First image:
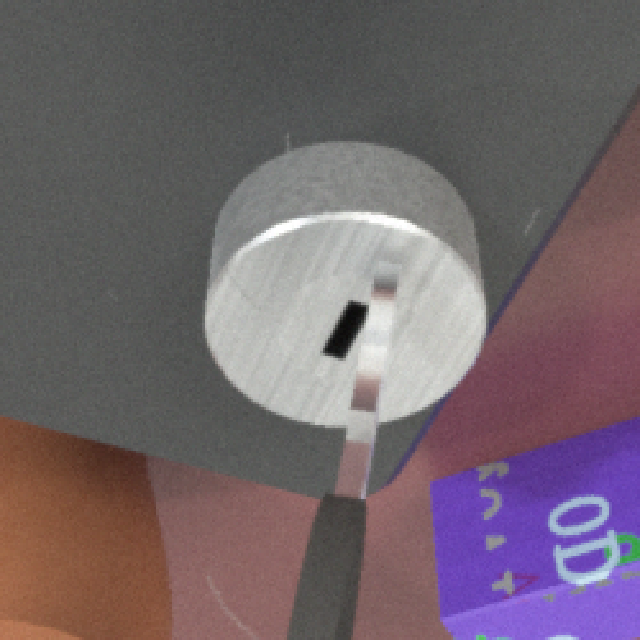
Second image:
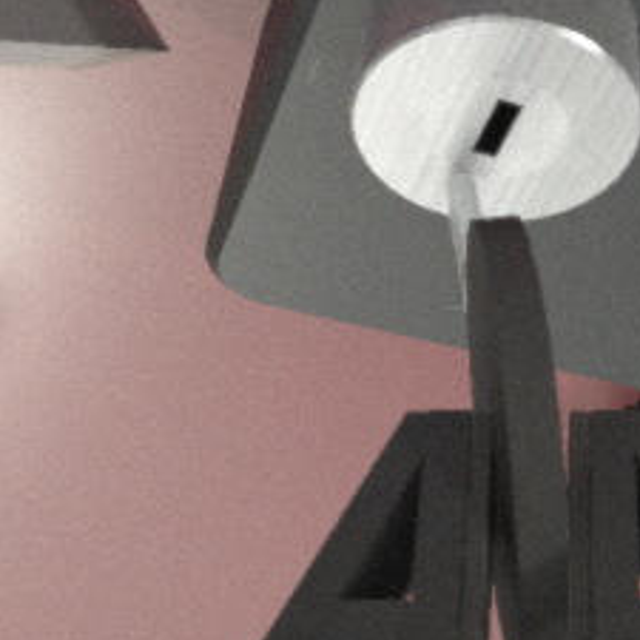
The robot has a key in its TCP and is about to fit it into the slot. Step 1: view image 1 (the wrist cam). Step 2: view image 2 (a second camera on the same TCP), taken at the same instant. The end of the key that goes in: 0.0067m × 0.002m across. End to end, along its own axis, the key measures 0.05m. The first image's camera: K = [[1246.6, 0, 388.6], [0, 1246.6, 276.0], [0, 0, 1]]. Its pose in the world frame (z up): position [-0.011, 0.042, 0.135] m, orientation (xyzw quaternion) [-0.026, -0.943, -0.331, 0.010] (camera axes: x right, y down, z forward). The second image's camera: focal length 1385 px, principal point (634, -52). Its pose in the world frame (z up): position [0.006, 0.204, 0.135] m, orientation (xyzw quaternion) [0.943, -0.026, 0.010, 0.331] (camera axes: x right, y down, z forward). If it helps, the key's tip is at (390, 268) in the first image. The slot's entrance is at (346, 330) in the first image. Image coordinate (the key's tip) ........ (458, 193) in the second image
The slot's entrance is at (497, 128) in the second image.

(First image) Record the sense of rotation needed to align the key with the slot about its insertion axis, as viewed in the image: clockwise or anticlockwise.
clockwise

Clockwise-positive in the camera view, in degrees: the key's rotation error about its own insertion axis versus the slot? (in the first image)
-21°

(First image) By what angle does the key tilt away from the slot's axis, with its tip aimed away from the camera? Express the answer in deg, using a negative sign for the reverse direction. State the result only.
-22

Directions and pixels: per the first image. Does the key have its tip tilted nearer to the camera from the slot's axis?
Yes

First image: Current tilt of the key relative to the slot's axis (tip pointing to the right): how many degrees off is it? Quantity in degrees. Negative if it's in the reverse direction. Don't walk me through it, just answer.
11

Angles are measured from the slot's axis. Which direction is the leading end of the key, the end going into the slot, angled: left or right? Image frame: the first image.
right

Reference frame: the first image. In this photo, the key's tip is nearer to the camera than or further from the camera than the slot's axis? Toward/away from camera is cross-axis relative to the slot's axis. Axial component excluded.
Nearer

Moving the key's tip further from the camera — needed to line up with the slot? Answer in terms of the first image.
Yes

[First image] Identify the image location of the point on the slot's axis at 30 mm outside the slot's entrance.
(350, 603)

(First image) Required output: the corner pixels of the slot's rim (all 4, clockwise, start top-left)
(349, 298), (373, 306), (343, 360), (320, 353)

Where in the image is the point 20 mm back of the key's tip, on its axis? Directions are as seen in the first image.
(351, 486)

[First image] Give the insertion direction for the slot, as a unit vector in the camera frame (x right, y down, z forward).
[-0.04, -0.62, 0.78]

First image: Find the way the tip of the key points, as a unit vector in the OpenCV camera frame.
[0.15, -0.86, 0.48]

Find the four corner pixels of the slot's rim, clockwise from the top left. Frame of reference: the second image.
(498, 98), (524, 105), (495, 157), (470, 150)

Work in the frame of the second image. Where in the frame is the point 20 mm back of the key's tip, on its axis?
(484, 307)

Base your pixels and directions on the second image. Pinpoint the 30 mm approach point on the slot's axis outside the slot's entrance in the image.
(479, 435)

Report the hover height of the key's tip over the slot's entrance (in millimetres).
1

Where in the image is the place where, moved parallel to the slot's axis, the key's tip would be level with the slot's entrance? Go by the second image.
(458, 187)

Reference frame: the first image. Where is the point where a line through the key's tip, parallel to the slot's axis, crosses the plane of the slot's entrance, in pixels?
(389, 263)

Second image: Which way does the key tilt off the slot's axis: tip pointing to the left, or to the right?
Left

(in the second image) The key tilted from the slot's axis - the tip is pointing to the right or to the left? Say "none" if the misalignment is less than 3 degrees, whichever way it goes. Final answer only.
Left
